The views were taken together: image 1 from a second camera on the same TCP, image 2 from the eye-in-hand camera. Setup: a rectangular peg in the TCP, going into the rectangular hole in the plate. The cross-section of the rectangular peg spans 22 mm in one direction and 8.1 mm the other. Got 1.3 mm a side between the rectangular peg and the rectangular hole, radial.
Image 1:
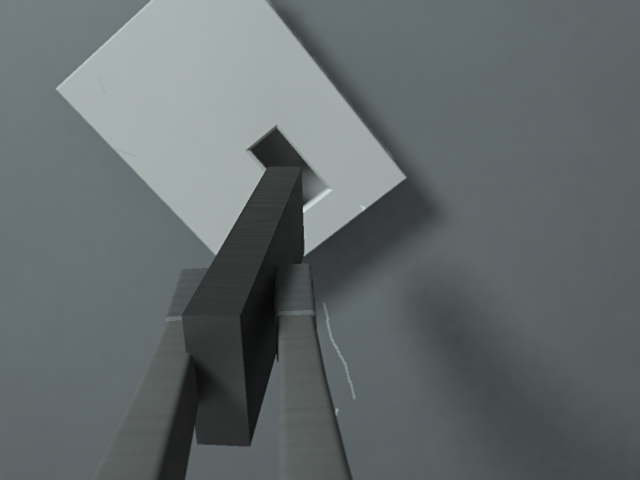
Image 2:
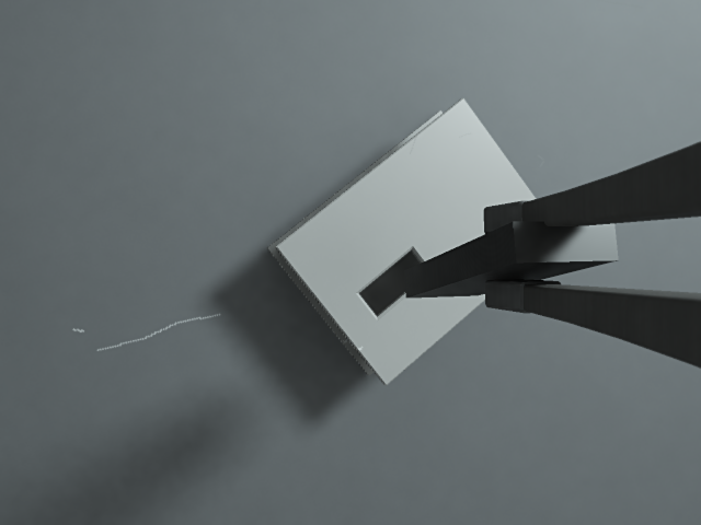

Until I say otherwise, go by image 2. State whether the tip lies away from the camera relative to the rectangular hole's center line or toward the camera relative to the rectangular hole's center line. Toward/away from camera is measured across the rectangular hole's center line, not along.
away
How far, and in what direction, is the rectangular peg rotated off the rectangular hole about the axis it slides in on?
37.4 degrees clockwise
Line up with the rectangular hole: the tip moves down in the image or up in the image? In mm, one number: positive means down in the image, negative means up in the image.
1.4
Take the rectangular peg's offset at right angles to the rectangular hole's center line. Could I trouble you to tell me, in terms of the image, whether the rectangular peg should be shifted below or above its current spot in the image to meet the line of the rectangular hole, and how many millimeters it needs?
Below, 1.4 mm
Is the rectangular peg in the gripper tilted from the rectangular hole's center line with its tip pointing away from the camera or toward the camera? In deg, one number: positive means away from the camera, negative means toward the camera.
1.4
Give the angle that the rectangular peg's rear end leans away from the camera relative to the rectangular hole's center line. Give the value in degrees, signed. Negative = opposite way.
-1.4
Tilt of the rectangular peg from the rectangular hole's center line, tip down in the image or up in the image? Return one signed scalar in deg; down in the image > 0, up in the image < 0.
8.3
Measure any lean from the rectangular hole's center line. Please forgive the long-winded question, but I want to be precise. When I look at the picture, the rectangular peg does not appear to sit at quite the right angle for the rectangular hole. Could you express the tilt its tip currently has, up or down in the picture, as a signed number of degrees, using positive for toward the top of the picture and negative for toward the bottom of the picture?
-8.3°
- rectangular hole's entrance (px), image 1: [289, 170]
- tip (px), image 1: [286, 210]
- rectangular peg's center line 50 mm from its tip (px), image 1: [247, 308]
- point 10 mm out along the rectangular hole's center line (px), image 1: [290, 180]
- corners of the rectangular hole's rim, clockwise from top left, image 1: [249, 150], [276, 128], [328, 189], [301, 210]
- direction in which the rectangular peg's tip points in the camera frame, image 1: [0.10, -0.38, 0.92]
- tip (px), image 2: [441, 283]
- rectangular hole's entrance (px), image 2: [395, 283]
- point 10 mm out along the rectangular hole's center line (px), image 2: [403, 284]
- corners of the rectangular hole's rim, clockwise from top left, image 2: [359, 293], [412, 249], [430, 273], [377, 317]
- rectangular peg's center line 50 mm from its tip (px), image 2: [515, 258]
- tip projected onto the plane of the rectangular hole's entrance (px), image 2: [399, 279]
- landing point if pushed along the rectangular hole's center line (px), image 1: [285, 165]
